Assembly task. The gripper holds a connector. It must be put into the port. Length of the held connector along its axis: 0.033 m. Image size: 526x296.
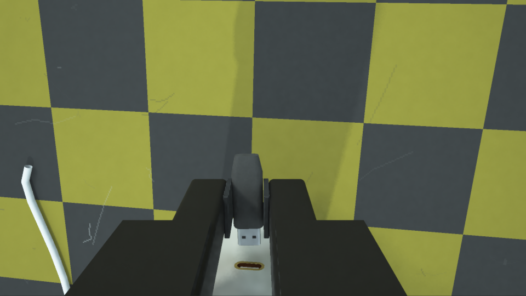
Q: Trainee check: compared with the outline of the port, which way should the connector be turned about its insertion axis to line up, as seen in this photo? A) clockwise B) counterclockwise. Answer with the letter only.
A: A
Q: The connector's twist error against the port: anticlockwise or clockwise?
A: The twist error is anticlockwise.
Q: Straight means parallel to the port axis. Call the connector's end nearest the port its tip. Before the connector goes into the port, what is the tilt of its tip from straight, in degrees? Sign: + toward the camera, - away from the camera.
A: +3°
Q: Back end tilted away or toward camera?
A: away
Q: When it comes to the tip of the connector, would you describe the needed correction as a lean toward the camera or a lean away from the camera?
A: Away
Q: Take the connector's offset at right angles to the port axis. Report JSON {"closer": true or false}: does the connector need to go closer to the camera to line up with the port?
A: {"closer": true}
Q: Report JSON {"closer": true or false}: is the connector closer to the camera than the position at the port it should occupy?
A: {"closer": false}
